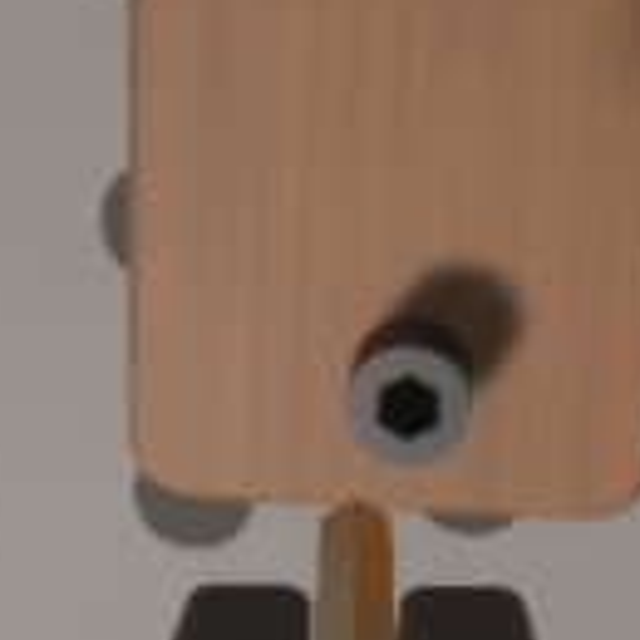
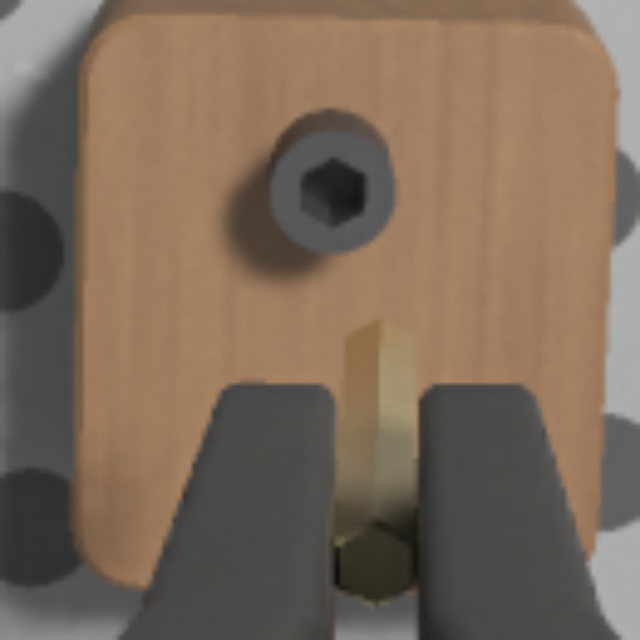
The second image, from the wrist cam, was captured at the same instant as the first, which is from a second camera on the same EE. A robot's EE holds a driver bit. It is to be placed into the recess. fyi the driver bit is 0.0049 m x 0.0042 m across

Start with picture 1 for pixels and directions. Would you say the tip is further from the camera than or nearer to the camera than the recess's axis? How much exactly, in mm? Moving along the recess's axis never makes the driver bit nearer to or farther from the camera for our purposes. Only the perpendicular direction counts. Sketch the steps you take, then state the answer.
Picture 1: tip at (355, 535), recess at (408, 408)
Picture 2: tip at (381, 353), recess at (333, 193)
Let g be the gap along the axis, d the offset away from picture 1's camera, and s the offset to the right in picture 1
s ≈ -2.3 mm
In picture 1 it looks 7.8 mm out along the axis: 0.35 g + 0.94 d + 0.02 s = 7.8
In picture 2 it looks 10.0 mm out along the axis: 0.25 g - 0.94 d - 0.22 s = 10.0
Solving: g = 28.9 mm, d = -2.4 mm
So: nearer, 2.4 mm

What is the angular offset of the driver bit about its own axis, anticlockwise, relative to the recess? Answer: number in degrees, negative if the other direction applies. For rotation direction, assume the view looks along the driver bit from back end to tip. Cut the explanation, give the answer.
2

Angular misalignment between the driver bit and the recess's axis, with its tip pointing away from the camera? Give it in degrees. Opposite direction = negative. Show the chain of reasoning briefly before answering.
Tip at (355, 535)
10 mm back along its center line: (355, 600)
If it were straight, that would be at (345, 605)
The difference has a component of 6.5 px nearer to the camera
At about 16.35 px/mm, that's 6.5 / 16.35 = 0.4 mm
Its back end leans asin(0.4 / 10) = 2° that way, so its tip points further from the camera
So: 2

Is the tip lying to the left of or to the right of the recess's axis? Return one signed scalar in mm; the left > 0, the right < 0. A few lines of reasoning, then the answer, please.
Tip at (355, 535), recess at (408, 408)
Gap along the axis ≈ 28.9 mm
Pushed straight in, it lands at (379, 370)
Its miss has a component of 33.0 px to the left
Scale that way ≈ 14.5 px/mm
Offset = 33.0 / 14.5 = 2.3 mm
So: 2.3
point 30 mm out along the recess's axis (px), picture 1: (388, 585)
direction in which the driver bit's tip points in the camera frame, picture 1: [0.00, -0.41, 0.91]
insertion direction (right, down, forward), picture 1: [0.06, -0.44, 0.90]
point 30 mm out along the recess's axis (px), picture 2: (348, 317)
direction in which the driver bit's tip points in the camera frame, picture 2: [0.01, -0.22, 0.97]
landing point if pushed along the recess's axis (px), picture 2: (362, 229)
